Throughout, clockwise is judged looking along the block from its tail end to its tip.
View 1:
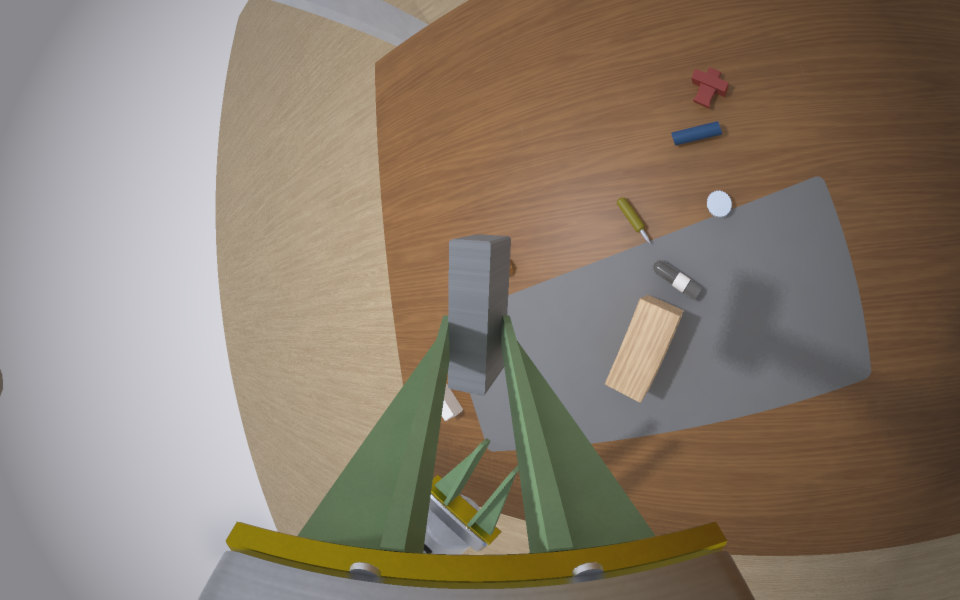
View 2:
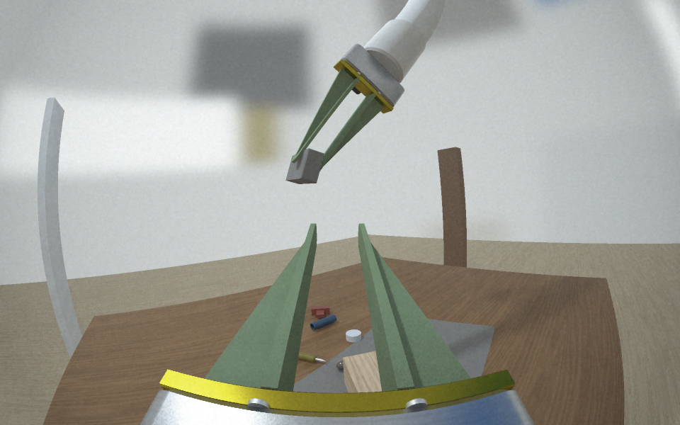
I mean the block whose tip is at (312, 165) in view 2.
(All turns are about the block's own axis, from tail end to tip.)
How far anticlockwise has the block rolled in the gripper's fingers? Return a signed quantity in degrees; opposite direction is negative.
-20
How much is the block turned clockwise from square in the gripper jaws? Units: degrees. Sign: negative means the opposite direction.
+20
